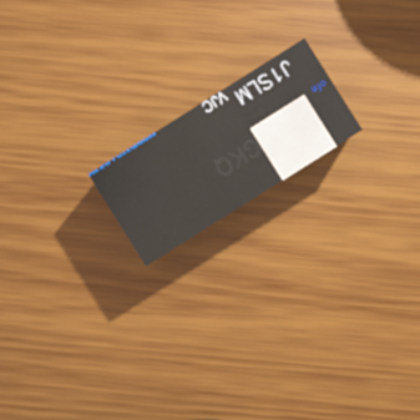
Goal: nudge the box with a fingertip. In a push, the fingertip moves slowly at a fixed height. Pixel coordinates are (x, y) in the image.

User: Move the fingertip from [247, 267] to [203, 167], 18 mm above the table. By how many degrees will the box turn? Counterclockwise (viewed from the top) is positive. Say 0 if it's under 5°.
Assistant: -24
